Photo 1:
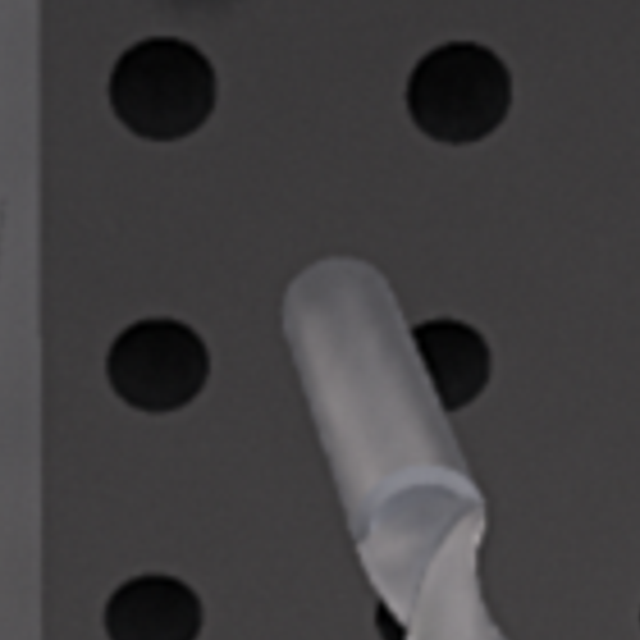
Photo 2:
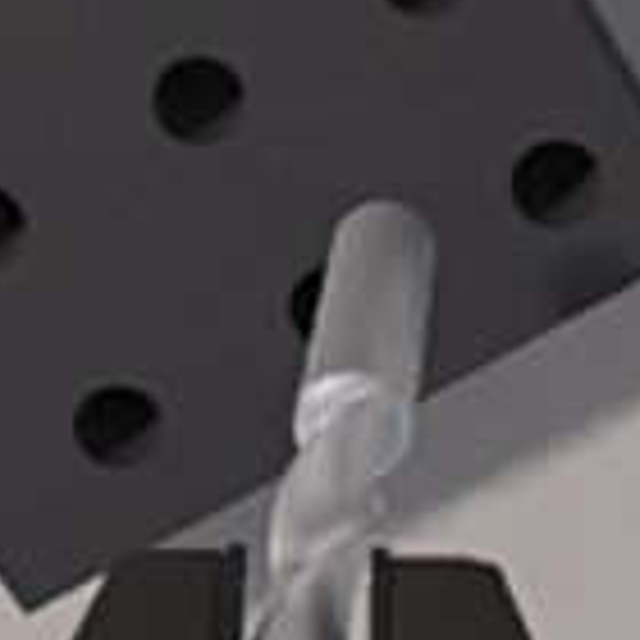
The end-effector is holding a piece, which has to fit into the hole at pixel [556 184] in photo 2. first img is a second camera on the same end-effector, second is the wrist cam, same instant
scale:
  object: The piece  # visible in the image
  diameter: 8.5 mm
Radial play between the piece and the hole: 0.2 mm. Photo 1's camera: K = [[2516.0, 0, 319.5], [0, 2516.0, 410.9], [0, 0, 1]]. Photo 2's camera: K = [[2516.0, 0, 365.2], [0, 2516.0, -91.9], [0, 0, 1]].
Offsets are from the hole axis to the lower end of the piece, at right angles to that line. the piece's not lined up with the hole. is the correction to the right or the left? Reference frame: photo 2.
to the right
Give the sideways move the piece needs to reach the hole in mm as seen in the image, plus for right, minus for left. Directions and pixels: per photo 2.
+15.7 mm
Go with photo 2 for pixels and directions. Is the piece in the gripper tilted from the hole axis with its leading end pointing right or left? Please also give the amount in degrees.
Right, 4 degrees
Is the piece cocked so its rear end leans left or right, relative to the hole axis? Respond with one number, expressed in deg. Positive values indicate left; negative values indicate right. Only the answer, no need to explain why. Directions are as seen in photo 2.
4
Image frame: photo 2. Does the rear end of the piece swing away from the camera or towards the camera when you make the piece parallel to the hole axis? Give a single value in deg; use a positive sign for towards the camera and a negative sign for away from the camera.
-1
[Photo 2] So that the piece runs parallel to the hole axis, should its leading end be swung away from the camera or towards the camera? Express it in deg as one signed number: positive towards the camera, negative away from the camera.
1
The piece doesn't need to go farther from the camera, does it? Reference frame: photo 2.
Yes, it does.
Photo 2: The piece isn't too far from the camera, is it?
No, it isn't.
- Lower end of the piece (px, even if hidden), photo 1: (336, 304)
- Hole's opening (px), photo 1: (163, 89)
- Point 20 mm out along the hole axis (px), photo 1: (173, 167)
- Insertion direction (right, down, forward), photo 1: [-0.09, -0.40, 0.91]
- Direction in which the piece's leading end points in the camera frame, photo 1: [-0.15, -0.45, 0.88]
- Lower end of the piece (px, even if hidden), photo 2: (384, 244)
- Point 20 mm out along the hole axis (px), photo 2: (574, 273)
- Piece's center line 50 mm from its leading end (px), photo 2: (333, 540)
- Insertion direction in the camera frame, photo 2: [0.00, -0.27, 0.96]
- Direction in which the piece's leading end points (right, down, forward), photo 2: [0.07, -0.26, 0.96]
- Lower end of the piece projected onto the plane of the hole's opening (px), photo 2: (382, 157)
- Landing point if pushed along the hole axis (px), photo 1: (311, 215)
